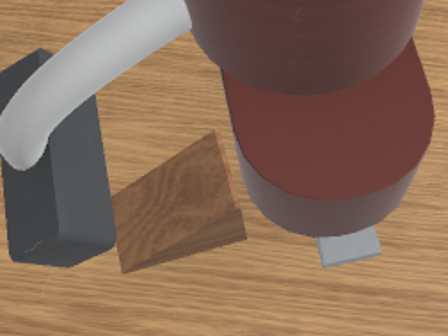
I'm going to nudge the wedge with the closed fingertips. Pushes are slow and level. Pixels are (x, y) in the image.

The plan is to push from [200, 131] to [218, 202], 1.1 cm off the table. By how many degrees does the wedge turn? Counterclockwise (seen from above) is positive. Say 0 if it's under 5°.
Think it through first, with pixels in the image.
In the image, it goes mostly down.
The center of mass is at [190, 204]. Projected to the push's height, it's at [192, 208].
The push's line passes right of the center of mass.
Pushing down, right of the center of mass, turns it clockwise.
Answer: -31
